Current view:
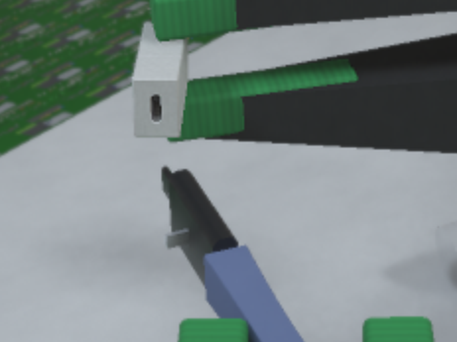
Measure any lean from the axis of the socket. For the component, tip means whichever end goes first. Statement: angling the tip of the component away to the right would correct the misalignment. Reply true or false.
true

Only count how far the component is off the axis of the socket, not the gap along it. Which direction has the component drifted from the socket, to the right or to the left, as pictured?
It has drifted to the right.

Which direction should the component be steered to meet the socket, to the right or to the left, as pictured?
It should be steered to the left.

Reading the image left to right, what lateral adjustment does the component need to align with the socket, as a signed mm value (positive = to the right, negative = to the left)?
-3.3 mm

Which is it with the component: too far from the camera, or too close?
Too close to the camera, 3.3 mm.
